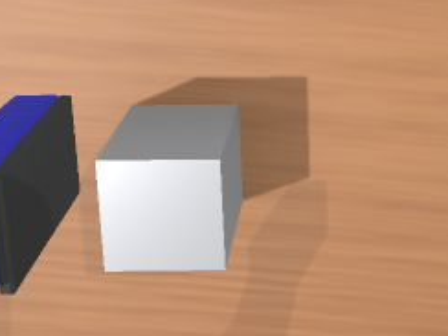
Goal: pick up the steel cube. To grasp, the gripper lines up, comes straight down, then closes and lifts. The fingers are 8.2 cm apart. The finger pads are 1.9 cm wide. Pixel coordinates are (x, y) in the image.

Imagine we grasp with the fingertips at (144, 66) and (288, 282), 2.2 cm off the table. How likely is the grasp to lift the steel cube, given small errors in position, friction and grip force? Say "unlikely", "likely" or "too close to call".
too close to call
